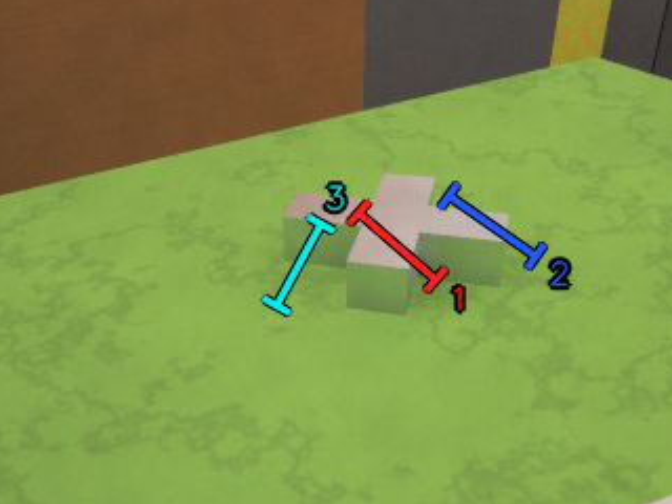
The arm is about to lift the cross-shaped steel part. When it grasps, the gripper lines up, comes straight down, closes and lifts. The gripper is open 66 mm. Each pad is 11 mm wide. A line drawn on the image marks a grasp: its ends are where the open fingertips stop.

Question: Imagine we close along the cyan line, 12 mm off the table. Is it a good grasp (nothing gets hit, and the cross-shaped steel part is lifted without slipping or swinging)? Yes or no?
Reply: No
